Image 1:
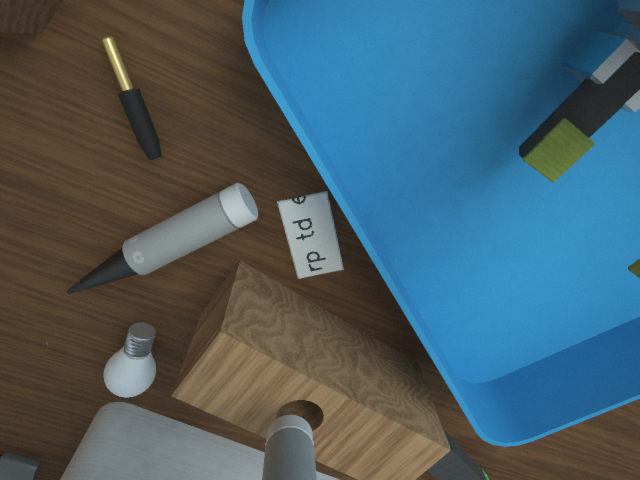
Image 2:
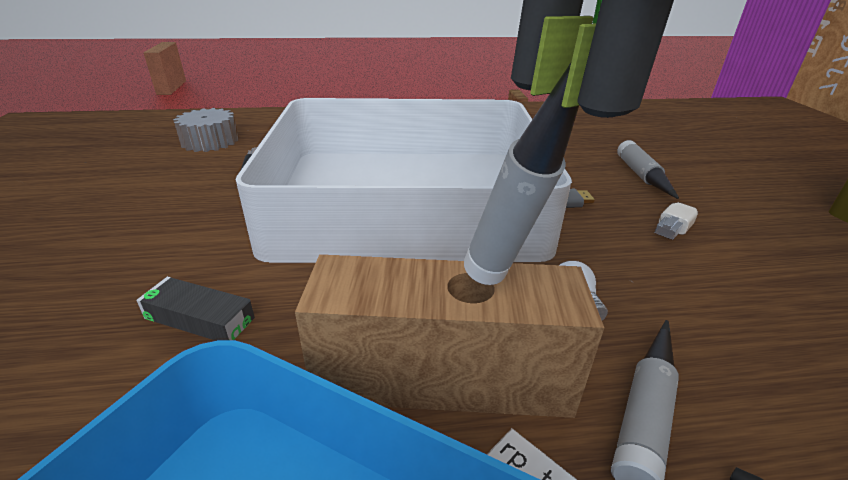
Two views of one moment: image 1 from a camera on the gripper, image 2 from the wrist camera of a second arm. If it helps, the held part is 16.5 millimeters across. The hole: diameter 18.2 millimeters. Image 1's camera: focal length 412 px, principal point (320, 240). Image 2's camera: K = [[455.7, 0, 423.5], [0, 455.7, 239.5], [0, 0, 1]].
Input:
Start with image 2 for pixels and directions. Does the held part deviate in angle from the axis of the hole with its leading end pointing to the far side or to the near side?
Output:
far side
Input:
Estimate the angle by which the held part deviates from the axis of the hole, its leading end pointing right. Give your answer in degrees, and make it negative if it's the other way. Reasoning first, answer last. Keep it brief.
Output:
Leading end at (484, 267)
50 mm back along its center line: (531, 168)
If it were straight, that would be at (499, 139)
The difference has a component of 33.6 px right
At about 3.38 px/mm, that's 33.6 / 3.38 = 9.9 mm
Its back end leans asin(9.9 / 50) = 11° that way, so its leading end points left
Answer: -11
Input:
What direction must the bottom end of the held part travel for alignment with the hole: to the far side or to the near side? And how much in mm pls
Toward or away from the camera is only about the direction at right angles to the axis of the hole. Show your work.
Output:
Image 2: leading end at (484, 267), hole at (470, 287)
Image 1: leading end at (289, 434), hole at (300, 417)
Let g be the gap along the axis, d the offset away from image 2's camera, and s the offset to the right in image 2
s ≈ 4.4 mm
In image 2 it looks 7.9 mm out along the axis: 0.77 g + 0.64 d - 0.01 s = 7.9
In image 1 it looks -3.8 mm across the axis (right is positive): -0.66 d - 0.75 s = -3.8
Solving: g = 9.7 mm, d = 0.8 mm
Answer: 0.8 mm to the near side
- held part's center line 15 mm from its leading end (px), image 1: (289, 461)
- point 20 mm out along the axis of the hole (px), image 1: (300, 465)
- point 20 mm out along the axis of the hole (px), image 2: (475, 244)
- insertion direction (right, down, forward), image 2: [-0.02, 0.83, 0.56]
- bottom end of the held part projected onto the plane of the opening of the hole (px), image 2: (482, 287)
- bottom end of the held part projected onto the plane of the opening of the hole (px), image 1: (290, 413)
